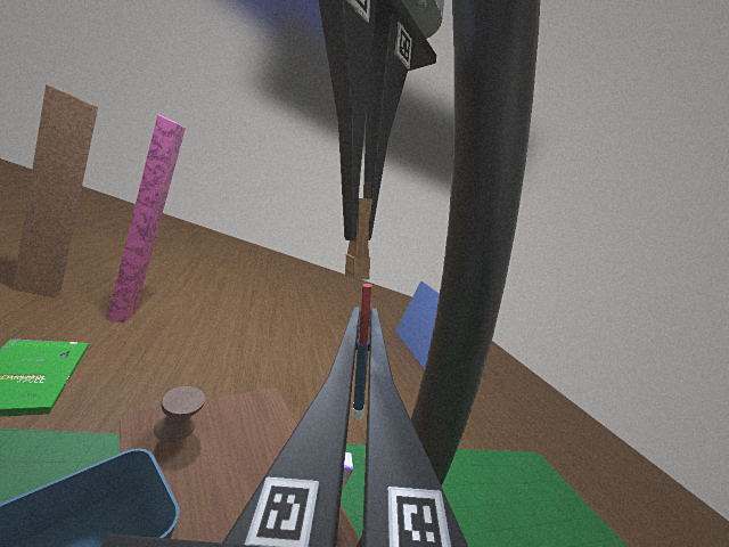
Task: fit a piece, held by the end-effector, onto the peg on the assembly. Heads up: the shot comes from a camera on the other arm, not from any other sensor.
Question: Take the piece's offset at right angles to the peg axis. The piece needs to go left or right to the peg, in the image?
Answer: Right
